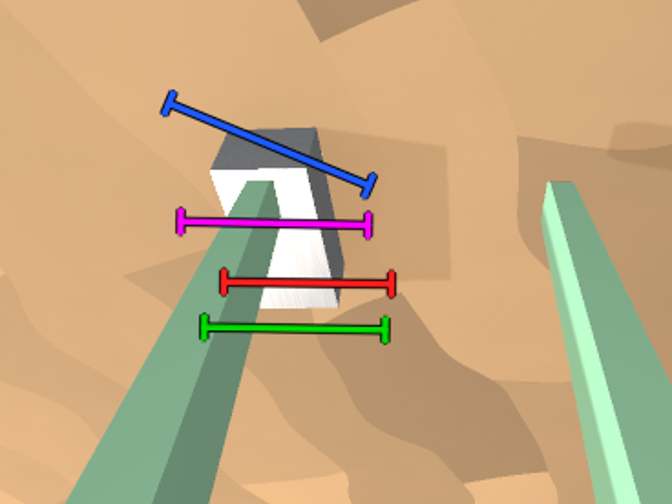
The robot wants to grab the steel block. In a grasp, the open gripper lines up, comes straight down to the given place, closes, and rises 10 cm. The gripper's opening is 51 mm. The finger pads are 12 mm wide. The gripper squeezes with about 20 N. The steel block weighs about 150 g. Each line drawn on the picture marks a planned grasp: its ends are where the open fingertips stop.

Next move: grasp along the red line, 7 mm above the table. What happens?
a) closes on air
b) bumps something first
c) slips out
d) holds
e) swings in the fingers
d
